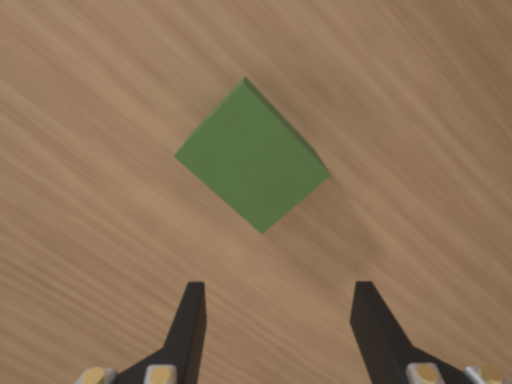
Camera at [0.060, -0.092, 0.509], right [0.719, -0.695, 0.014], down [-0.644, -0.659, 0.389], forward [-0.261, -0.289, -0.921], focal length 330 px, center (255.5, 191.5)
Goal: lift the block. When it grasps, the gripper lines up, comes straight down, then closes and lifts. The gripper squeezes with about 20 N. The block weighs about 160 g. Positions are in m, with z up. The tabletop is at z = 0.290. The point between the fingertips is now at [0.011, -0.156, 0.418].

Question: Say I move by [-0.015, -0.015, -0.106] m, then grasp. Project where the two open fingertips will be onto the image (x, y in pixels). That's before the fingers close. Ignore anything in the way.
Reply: [227, 216] and [304, 216]

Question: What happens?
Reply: It slips out as the fingers close.
